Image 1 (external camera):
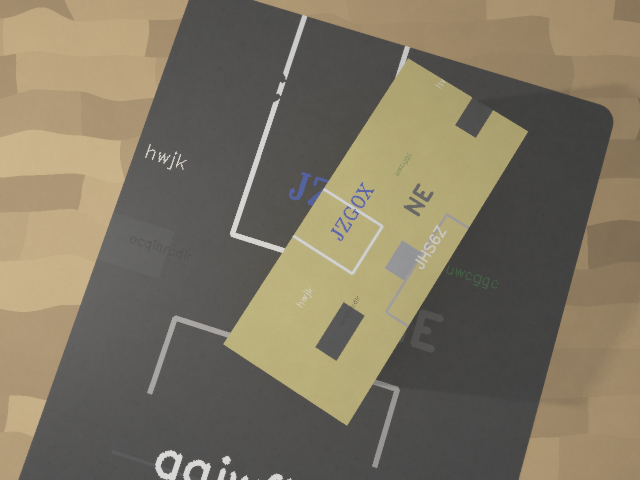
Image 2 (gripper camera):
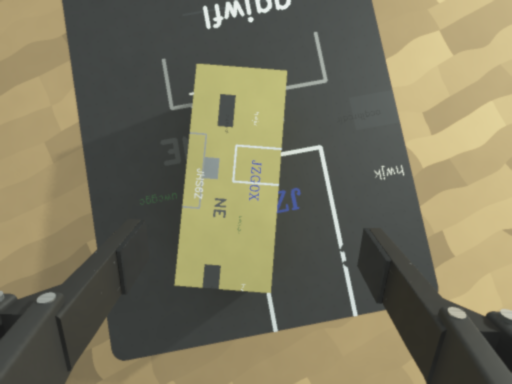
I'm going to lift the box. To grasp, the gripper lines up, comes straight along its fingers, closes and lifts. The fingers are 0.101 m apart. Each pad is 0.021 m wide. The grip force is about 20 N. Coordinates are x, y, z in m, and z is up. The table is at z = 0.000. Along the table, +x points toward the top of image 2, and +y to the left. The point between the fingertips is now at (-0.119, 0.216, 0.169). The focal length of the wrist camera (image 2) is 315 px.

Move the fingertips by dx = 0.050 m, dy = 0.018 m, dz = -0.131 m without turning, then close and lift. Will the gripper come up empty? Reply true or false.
false

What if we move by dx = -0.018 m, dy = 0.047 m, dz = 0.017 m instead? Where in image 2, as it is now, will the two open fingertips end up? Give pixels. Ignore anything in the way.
(19, 285) and (262, 293)

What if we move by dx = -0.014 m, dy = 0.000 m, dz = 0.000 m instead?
(147, 269) and (360, 276)

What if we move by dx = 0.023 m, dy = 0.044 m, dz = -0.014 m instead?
(75, 192) and (266, 199)

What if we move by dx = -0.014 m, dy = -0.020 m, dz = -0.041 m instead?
(202, 259) and (370, 265)
